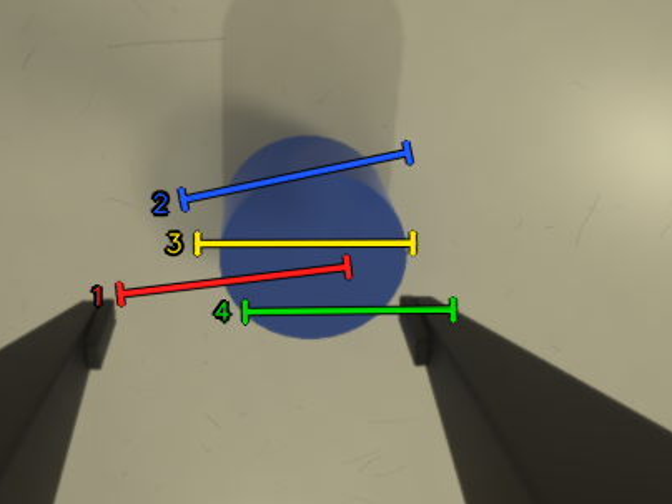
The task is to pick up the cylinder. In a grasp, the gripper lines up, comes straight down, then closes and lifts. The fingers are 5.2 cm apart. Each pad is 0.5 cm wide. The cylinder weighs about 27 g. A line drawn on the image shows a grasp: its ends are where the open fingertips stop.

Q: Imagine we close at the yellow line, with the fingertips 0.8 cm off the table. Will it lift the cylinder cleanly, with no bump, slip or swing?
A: Yes
